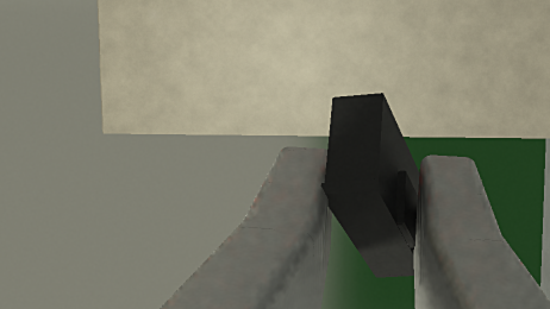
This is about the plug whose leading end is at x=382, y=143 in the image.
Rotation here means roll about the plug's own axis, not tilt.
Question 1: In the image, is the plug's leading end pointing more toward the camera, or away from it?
Away
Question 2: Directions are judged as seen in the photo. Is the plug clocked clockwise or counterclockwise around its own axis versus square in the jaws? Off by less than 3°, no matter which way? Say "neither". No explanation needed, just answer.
Counterclockwise
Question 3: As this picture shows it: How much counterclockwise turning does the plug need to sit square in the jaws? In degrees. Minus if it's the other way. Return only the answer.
-16
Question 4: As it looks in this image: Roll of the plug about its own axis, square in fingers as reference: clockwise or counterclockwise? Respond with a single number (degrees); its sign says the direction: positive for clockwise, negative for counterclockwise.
-16
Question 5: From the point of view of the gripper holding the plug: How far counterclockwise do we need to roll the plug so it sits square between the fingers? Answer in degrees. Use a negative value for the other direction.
-16
